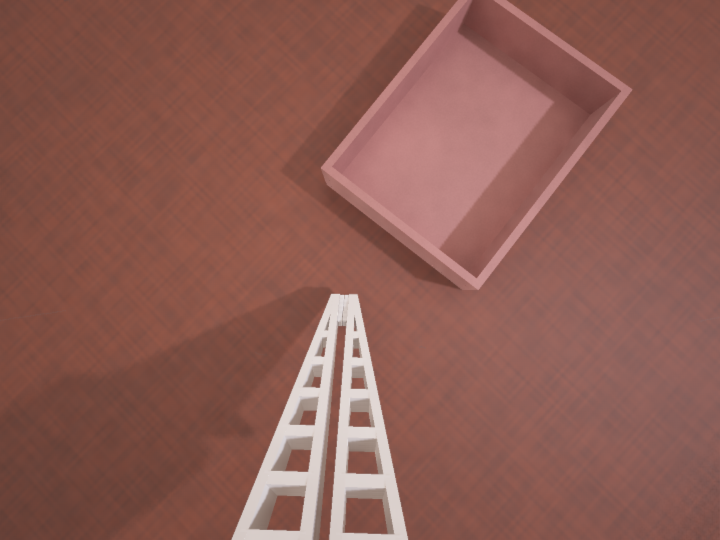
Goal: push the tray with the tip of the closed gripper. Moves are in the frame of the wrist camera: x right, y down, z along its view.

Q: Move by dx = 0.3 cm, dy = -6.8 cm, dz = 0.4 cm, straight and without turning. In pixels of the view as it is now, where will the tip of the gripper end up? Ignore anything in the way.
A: [350, 169]

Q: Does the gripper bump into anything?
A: Yes.

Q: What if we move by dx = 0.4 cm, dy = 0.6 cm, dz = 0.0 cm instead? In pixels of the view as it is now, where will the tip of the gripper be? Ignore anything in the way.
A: [352, 308]

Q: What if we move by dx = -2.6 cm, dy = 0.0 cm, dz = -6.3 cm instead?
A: [247, 316]

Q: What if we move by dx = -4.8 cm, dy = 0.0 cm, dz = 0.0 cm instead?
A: [251, 297]
